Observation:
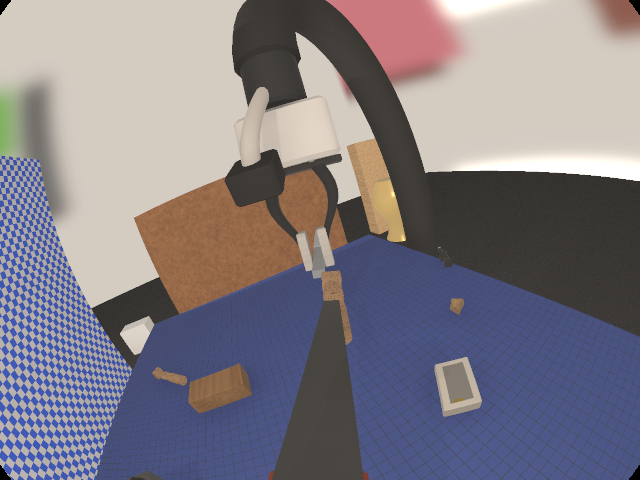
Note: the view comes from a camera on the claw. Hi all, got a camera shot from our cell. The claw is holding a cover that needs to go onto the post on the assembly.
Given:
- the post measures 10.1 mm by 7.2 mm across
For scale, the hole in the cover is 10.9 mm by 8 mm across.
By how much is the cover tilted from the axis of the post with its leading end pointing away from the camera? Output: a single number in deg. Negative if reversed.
-2
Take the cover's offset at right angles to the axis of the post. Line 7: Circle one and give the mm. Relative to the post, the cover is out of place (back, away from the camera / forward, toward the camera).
Forward, toward the camera, 2 mm
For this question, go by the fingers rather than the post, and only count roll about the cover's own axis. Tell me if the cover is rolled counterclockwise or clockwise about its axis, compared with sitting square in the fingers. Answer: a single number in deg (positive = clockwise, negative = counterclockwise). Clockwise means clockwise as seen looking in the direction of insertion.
+1
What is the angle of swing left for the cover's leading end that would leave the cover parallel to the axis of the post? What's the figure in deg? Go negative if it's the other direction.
-2
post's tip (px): (318, 274)
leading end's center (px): (331, 277)
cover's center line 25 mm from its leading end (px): (333, 294)
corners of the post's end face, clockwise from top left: (311, 271), (323, 269), (325, 276), (313, 278)
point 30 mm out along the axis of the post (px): (317, 291)
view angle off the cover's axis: 29°
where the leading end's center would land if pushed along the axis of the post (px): (330, 271)
